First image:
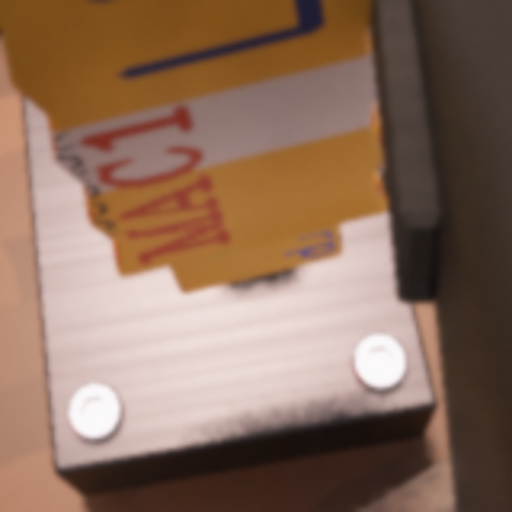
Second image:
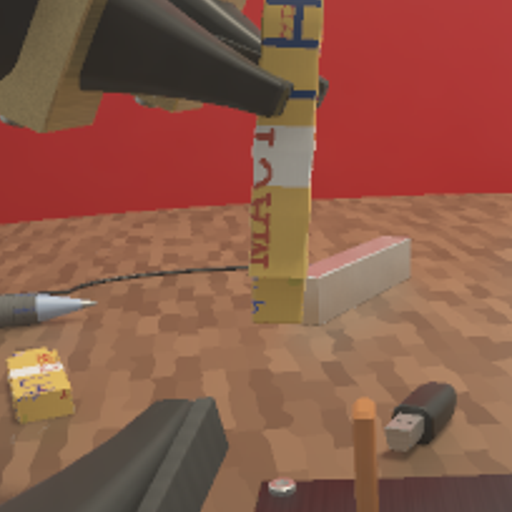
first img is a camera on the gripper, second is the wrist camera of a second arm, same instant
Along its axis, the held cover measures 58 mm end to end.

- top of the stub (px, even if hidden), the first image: (232, 133)
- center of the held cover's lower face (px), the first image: (250, 225)
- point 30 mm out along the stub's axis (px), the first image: (212, 3)
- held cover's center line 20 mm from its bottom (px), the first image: (223, 126)
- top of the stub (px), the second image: (363, 404)
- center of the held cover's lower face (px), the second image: (278, 315)
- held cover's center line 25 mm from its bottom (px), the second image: (283, 180)
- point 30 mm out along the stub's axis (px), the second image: (360, 250)
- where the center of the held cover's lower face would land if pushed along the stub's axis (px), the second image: (283, 406)
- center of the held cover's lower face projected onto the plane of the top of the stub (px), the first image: (258, 281)
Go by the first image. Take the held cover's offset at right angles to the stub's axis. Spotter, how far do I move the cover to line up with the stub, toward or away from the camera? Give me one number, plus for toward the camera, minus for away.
-15.5 mm
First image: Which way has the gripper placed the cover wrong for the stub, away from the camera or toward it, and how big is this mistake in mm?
Toward the camera, 15.5 mm.
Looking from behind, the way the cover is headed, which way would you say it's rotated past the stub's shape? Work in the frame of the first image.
Counterclockwise.
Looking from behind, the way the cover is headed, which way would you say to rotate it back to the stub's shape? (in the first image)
Clockwise.
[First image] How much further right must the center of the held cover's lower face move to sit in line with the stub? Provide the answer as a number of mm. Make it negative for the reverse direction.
-0.5
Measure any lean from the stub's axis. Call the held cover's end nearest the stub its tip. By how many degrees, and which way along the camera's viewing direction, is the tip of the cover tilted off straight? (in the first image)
4° toward the camera
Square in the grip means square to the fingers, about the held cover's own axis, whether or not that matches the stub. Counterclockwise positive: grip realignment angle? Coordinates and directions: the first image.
-13°
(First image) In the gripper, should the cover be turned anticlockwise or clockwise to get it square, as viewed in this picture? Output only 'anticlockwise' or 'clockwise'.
clockwise
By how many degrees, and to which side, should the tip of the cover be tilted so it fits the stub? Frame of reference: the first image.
3° to the left
